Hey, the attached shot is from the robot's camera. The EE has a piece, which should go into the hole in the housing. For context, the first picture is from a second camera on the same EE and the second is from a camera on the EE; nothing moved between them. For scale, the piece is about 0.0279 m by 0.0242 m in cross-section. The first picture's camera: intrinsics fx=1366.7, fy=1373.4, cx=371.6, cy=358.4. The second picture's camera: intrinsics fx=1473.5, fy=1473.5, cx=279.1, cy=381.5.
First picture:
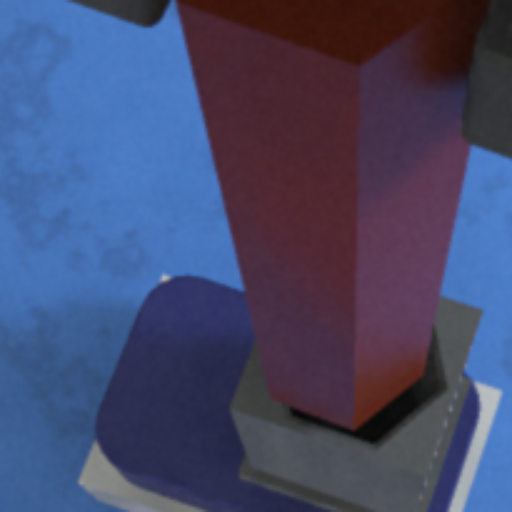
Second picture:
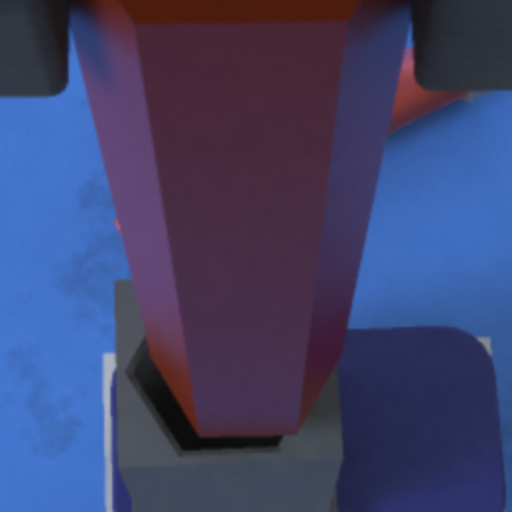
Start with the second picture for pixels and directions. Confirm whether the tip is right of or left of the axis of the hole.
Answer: right
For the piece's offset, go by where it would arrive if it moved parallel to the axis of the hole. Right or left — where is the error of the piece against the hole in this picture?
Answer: Right
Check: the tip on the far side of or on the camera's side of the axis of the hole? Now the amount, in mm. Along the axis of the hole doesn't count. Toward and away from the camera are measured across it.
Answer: 0 mm
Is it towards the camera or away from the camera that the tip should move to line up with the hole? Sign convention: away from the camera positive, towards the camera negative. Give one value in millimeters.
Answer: 0
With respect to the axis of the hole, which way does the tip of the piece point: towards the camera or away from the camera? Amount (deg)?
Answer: 0°
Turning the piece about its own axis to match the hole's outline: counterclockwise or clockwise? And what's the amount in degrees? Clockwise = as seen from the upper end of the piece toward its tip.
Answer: 2° counterclockwise
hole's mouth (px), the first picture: [358, 358]
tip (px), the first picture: [339, 344]
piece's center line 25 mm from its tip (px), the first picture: [338, 295]
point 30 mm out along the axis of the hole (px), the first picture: [359, 302]
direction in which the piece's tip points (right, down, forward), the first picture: [-0.02, 0.26, 0.97]
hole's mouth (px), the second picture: [226, 367]
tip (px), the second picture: [246, 355]
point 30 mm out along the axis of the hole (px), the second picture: [222, 305]
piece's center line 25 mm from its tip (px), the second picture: [245, 302]
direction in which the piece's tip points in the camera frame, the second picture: [-0.02, 0.26, 0.97]
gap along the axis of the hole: 6 mm
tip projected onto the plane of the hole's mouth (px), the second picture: [246, 365]
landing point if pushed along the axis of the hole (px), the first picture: [340, 353]
